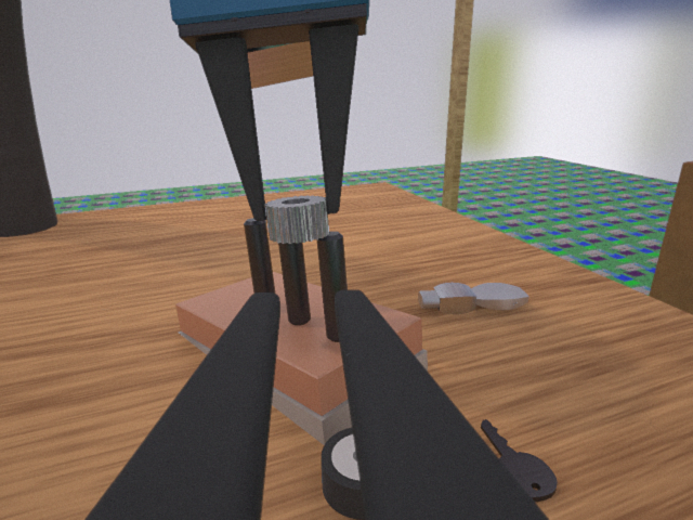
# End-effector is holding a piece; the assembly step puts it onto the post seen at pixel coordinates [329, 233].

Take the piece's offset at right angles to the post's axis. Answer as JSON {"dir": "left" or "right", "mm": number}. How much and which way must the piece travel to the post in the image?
{"dir": "right", "mm": 16}
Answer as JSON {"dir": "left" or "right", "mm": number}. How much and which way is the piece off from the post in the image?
{"dir": "left", "mm": 16}
